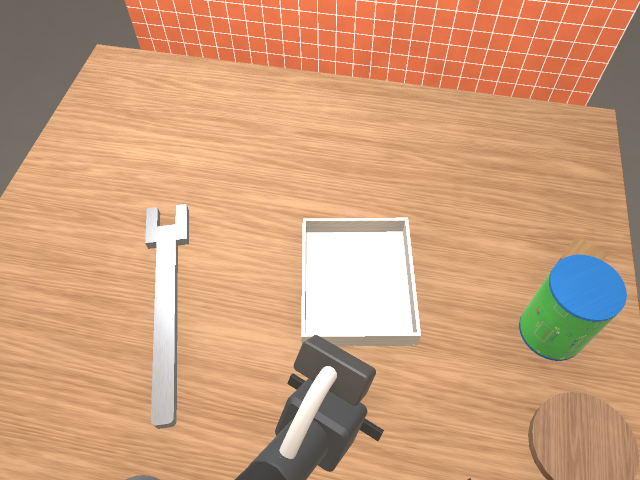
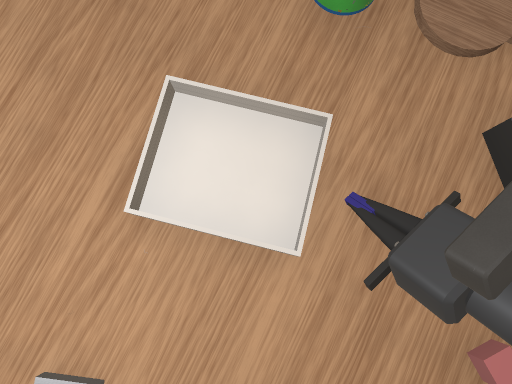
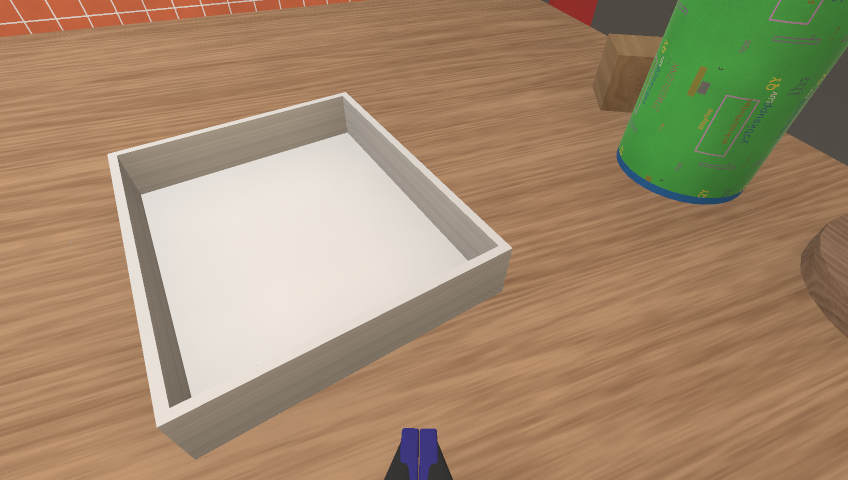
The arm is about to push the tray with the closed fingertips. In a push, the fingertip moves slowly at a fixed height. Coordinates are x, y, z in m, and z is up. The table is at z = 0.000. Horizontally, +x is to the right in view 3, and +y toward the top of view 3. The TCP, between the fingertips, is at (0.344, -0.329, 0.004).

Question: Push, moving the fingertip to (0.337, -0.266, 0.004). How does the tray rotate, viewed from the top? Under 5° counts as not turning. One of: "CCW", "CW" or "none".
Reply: CCW

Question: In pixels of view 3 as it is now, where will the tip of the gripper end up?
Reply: (404, 291)

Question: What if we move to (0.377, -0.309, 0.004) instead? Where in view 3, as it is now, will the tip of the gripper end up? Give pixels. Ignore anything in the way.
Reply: (509, 383)

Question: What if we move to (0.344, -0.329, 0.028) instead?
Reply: (419, 411)

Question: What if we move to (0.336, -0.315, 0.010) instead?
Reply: (399, 393)
